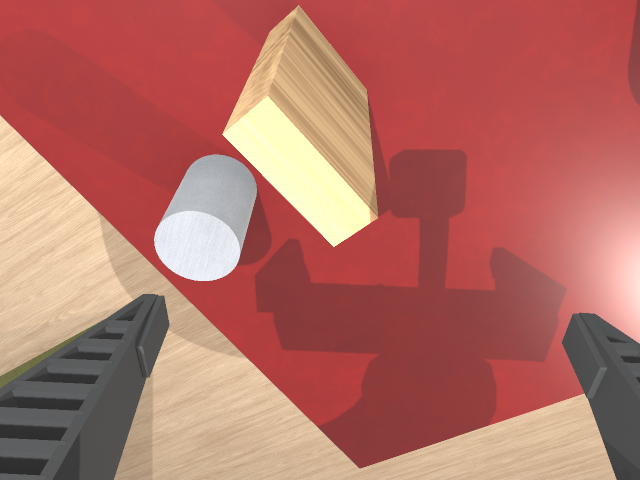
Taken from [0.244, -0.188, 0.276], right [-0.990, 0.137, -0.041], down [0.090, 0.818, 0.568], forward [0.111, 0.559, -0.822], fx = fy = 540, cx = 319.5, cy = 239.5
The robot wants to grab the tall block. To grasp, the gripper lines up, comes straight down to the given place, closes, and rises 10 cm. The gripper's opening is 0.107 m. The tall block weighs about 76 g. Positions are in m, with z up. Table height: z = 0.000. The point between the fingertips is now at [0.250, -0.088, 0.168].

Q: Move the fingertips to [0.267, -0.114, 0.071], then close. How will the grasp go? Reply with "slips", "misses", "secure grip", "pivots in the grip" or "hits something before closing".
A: secure grip
